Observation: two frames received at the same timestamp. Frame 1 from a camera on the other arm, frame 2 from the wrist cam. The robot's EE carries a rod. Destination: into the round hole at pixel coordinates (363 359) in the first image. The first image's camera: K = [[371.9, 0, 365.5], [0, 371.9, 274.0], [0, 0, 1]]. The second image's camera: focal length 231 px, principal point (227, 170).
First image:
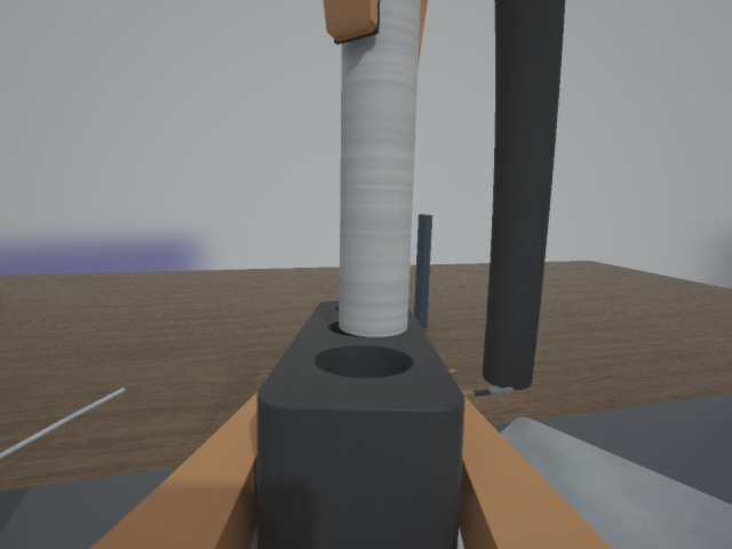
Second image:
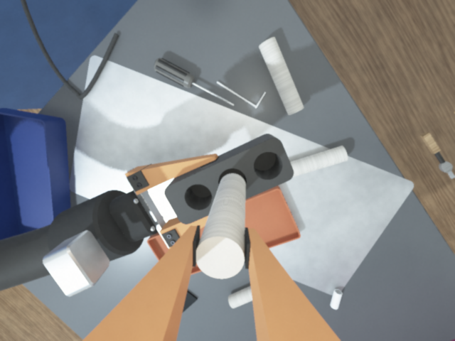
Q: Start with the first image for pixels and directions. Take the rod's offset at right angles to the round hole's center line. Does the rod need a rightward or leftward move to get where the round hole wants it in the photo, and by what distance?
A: Leftward, 2.5 mm
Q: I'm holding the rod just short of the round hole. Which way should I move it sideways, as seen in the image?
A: Left.
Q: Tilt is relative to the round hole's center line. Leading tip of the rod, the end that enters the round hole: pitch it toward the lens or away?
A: Toward the lens
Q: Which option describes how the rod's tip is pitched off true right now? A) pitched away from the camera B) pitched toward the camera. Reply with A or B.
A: A
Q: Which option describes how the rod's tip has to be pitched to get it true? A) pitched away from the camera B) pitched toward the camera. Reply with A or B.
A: B
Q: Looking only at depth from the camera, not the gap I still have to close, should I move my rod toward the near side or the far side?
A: Toward the near side.
